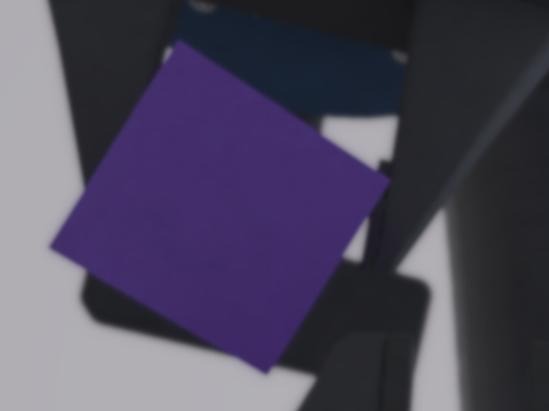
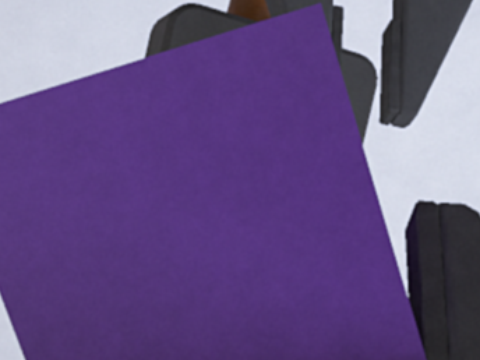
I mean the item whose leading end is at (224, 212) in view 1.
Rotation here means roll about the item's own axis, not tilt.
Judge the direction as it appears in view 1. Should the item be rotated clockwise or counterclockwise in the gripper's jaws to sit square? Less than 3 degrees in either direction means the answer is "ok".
Counterclockwise
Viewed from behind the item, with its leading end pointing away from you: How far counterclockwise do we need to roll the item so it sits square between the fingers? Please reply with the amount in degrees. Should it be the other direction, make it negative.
-21.0
